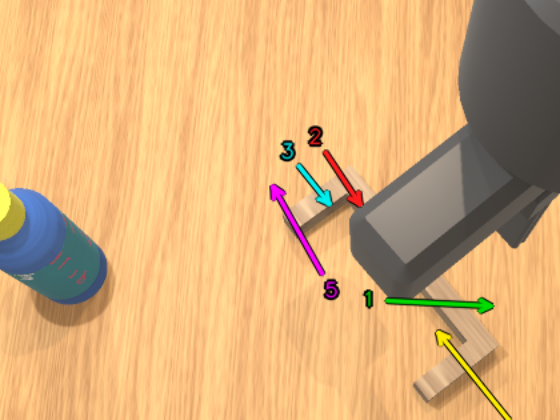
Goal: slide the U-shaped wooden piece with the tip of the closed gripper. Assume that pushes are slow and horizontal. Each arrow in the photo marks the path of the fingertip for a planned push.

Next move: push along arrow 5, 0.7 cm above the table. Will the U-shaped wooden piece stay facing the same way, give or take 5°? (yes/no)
no

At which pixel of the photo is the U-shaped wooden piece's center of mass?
(401, 271)

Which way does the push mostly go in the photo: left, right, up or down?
up

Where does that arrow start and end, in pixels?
From (322, 273) to (273, 186)
